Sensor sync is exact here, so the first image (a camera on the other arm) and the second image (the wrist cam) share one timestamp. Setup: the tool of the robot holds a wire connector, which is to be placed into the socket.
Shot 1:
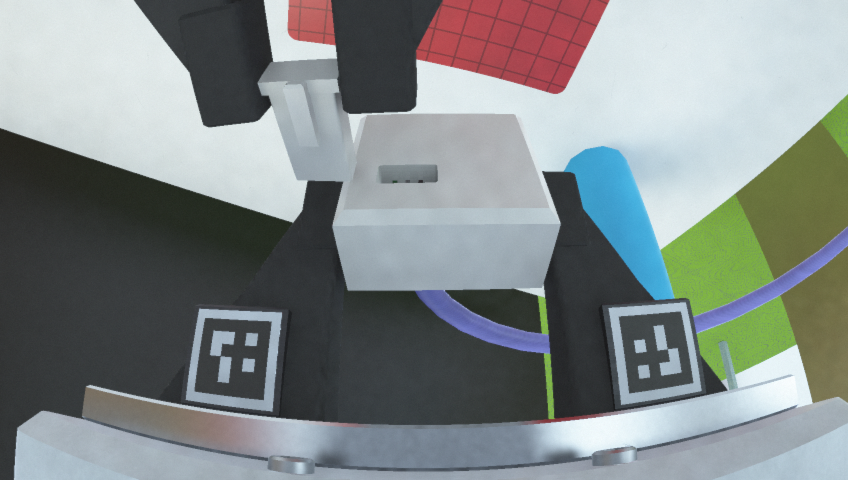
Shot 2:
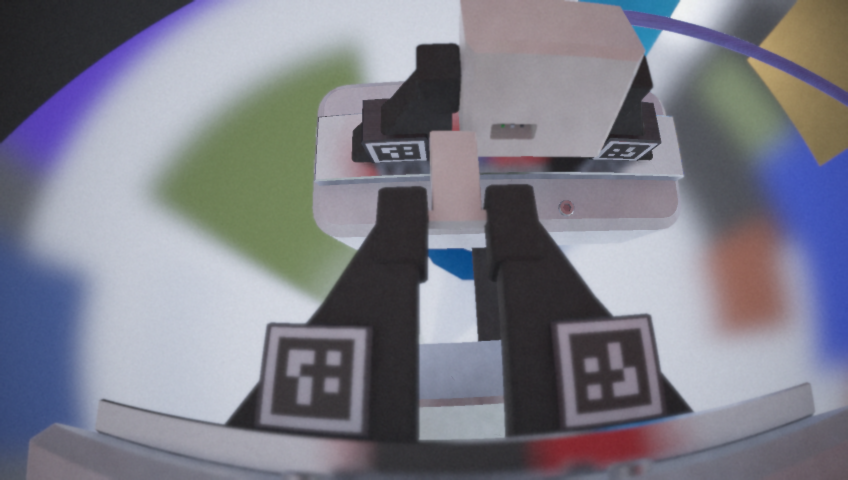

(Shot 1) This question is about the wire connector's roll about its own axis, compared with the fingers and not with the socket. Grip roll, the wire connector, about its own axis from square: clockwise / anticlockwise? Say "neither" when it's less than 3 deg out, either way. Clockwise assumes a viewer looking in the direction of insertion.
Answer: clockwise

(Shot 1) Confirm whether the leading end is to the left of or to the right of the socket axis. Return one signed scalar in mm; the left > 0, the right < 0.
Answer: 12.3

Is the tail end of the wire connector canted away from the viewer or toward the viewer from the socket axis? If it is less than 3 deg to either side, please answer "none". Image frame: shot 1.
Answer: toward

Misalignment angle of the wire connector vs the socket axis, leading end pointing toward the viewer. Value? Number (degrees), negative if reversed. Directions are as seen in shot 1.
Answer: -11

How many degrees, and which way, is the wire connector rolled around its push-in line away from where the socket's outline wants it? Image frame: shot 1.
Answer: 4° clockwise.

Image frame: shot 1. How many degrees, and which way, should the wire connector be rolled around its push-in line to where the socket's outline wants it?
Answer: 4° counterclockwise.
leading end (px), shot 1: (326, 171)
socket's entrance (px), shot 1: (407, 173)
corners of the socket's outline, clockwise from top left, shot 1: (378, 165), (437, 164), (438, 182), (375, 183)
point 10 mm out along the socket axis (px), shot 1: (404, 115)
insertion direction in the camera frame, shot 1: [0.02, 0.71, 0.71]
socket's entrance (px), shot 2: (513, 131)
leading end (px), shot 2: (452, 135)
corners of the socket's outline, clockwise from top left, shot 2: (491, 123), (538, 123), (534, 139), (489, 139)
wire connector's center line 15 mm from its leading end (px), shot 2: (456, 206)
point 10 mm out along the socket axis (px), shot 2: (520, 171)
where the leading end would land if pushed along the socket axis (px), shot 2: (452, 132)
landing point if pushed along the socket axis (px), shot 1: (327, 176)

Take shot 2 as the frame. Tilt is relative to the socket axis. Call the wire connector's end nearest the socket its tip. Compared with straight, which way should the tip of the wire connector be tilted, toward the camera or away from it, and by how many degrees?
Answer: Away from the camera, 11°

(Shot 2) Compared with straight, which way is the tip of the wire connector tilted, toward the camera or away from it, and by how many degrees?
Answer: Toward the camera, 11°

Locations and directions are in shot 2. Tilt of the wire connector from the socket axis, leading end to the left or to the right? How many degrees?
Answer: right, 1 deg

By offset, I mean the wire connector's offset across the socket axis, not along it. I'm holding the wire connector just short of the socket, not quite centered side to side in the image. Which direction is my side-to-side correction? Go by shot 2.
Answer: Rightward.

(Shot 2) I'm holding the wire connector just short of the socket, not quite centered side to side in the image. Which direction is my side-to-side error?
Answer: Leftward.
